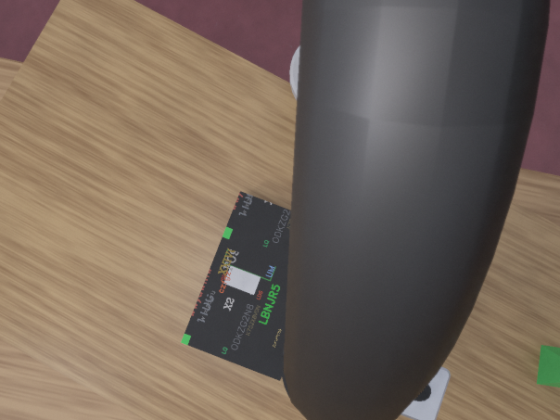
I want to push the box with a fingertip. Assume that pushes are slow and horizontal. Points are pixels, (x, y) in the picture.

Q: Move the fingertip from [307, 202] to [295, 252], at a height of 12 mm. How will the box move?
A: It slides, and turns clockwise by about 5° (seen from above).
